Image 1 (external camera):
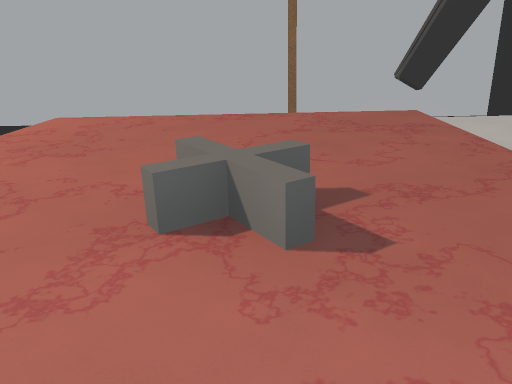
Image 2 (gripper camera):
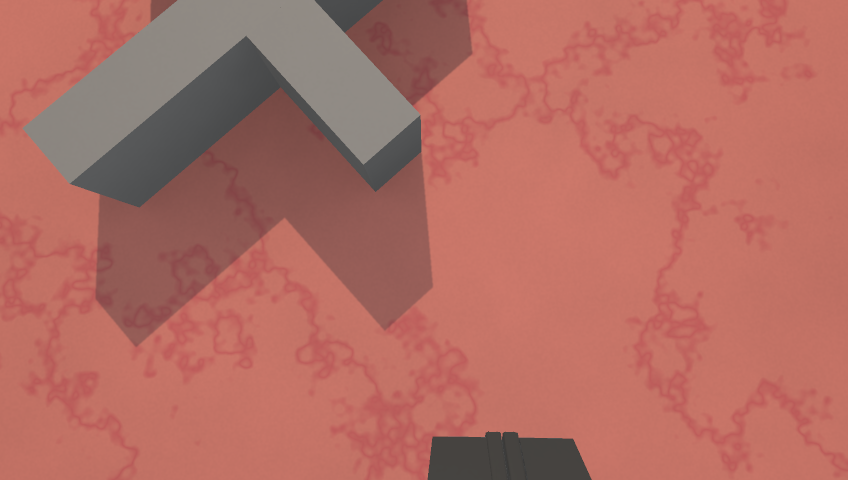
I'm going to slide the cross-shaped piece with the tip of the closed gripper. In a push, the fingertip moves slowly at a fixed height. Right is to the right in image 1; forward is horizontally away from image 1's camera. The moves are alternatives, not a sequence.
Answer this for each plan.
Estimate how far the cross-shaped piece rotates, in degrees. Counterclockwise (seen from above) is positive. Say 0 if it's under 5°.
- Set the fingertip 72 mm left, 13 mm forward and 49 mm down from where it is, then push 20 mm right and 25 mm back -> -23
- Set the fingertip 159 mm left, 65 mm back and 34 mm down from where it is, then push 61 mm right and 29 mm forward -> 0
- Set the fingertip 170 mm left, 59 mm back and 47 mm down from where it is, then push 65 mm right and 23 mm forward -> 18
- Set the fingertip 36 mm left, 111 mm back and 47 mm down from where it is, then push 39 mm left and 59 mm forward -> 0
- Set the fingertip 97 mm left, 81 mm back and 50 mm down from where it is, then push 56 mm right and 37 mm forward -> 47
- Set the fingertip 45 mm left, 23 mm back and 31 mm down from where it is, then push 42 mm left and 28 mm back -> -23
